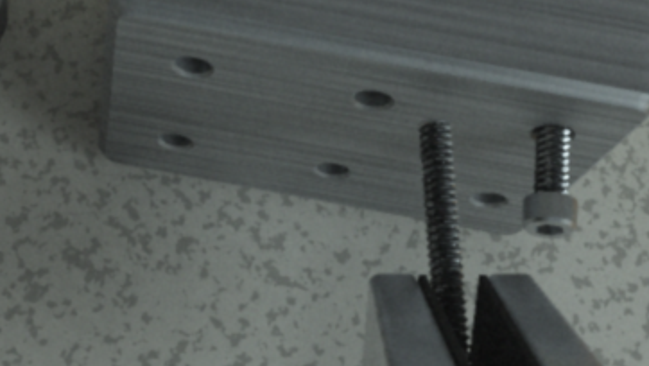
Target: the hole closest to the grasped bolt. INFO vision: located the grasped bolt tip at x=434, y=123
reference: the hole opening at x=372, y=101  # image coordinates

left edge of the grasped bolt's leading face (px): x=417, y=124
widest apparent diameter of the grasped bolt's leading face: 33 px
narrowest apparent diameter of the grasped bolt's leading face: 11 px
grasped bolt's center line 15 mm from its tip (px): x=444, y=247
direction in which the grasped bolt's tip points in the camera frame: [0.00, -0.95, 0.31]
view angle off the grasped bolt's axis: 70.4 deg
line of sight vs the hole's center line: 62.1 deg
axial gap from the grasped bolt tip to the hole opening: 3.0 mm
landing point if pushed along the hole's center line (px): x=435, y=100
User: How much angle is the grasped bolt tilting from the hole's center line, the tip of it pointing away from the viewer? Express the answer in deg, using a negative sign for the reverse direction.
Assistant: -7.0
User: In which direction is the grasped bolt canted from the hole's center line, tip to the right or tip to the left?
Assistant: left
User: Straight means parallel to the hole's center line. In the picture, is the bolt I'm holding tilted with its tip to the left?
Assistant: Yes
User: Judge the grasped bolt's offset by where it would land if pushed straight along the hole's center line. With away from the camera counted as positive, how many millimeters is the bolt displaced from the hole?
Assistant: -1.3 mm
